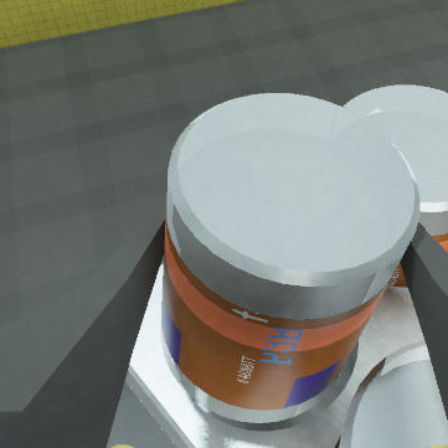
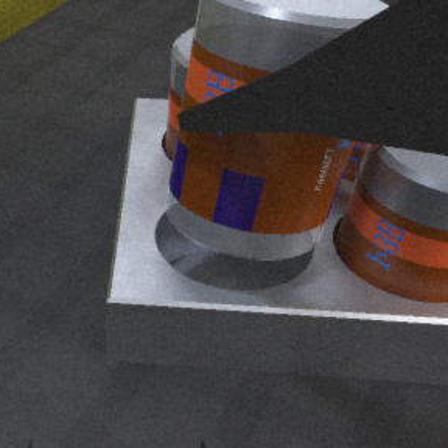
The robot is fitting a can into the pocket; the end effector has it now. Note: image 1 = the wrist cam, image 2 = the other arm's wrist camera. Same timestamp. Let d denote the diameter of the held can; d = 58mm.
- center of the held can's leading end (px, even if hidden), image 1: (254, 329)
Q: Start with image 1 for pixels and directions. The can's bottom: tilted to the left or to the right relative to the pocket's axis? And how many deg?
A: left, 10 degrees
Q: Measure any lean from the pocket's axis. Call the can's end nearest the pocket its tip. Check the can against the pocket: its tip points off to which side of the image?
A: Left
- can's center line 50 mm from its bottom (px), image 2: (278, 79)
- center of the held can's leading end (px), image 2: (241, 221)
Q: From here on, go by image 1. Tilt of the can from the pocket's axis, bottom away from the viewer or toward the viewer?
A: toward
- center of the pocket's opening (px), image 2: (233, 237)
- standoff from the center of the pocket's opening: 11 mm
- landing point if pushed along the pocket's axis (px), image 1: (255, 345)
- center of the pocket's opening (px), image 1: (265, 332)
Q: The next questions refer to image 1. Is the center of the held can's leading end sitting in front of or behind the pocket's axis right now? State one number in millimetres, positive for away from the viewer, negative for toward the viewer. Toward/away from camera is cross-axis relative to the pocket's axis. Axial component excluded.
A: -4
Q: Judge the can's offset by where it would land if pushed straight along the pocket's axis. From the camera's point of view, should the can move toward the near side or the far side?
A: Toward the far side.
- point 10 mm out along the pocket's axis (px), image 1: (264, 318)
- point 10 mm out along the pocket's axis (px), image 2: (237, 215)
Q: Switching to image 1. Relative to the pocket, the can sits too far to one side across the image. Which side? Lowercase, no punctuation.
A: left
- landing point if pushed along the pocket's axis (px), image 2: (236, 245)
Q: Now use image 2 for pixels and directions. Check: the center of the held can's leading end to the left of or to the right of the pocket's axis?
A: right
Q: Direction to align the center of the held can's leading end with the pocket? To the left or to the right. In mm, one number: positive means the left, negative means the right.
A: 2
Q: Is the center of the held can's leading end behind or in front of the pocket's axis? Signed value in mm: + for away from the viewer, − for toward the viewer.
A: -5
